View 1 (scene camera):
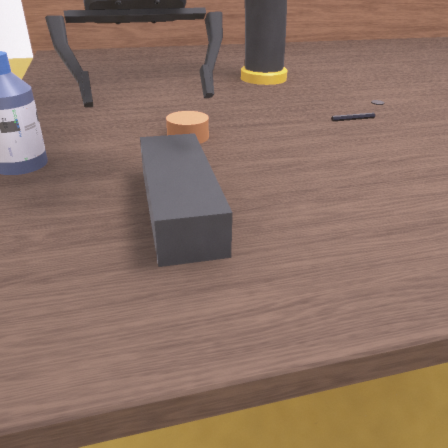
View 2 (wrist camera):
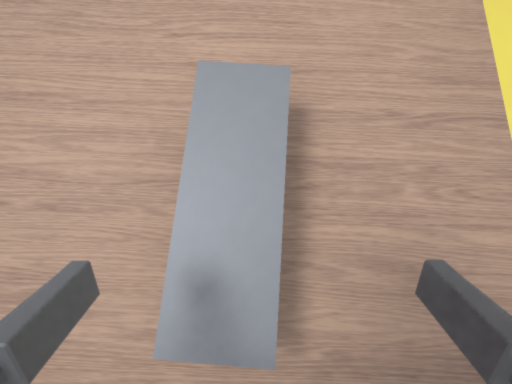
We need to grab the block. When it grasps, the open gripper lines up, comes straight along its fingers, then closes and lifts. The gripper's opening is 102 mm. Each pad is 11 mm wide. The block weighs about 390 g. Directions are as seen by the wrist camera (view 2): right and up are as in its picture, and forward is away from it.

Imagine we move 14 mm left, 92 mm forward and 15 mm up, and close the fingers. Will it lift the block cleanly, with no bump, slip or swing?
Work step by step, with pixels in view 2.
Open fingertips: [162, 210] and [310, 209]
Their height above the table: 9 mm
Way in: clear.
The fingers overlap it by 45 mm from their tips.
Width at the pads: 60 mm
Once gripped, the pads press on it head-on.
Weight: about 390 g
Center of mass: [234, 200]
The pads can hold that.
Answer: Yes

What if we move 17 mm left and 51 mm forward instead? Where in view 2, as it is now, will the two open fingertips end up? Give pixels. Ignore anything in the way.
[127, 243] and [322, 243]

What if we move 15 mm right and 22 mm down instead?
[144, 346] and [467, 345]
